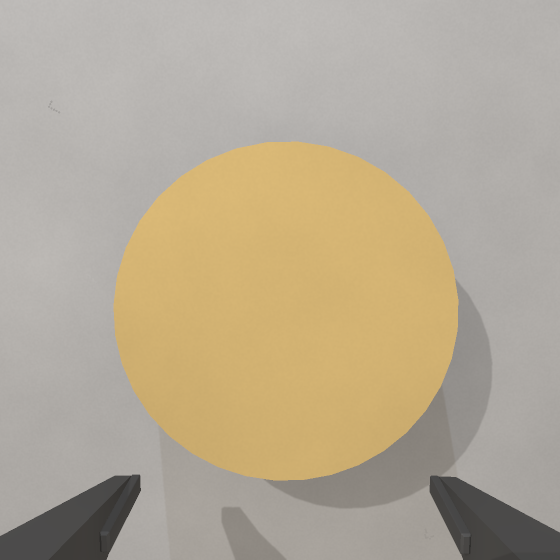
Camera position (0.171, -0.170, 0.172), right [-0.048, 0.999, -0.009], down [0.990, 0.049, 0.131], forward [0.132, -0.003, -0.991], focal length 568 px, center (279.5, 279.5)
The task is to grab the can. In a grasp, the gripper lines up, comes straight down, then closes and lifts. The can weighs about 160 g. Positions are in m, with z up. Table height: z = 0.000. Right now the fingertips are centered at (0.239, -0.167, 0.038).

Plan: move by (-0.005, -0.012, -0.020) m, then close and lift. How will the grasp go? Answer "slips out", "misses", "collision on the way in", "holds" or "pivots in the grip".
collision on the way in

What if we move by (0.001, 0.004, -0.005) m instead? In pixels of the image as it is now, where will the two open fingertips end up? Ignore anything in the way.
(159, 475) and (437, 476)
